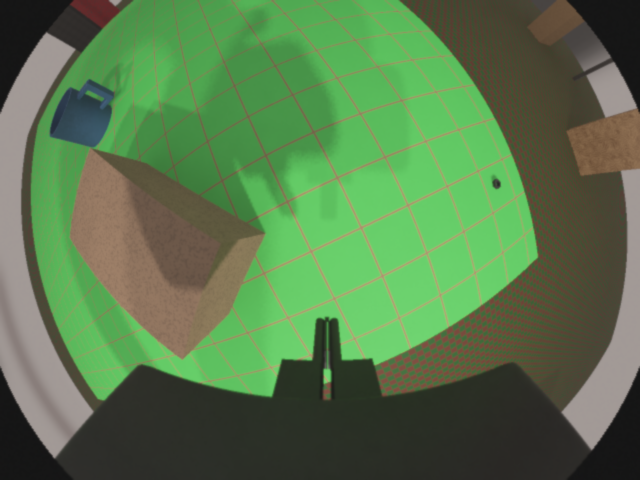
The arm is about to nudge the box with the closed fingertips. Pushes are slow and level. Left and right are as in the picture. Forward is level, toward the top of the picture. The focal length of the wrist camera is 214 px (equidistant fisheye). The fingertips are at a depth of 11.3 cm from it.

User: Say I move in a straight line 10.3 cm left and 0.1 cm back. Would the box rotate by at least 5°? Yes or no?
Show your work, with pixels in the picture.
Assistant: The push goes from (327, 325) to (173, 311).
In the picture, it goes mostly left.
The center of mass is at (149, 235). Projected to the push's height, it's at (127, 237).
The push's line passes below the center of mass.
Pushing left, below the center of mass, turns it clockwise.
Answer: Yes
